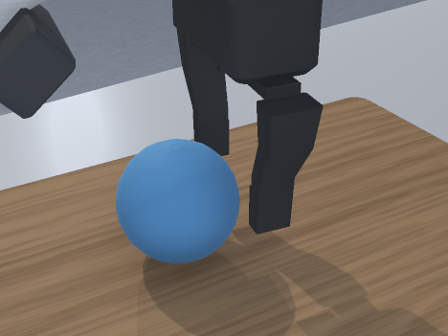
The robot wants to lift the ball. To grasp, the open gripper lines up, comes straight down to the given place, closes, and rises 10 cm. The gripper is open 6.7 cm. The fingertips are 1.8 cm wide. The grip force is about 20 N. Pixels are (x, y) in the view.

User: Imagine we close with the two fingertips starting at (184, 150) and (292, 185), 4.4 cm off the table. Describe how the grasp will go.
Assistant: A finger hits the ball on the way in.
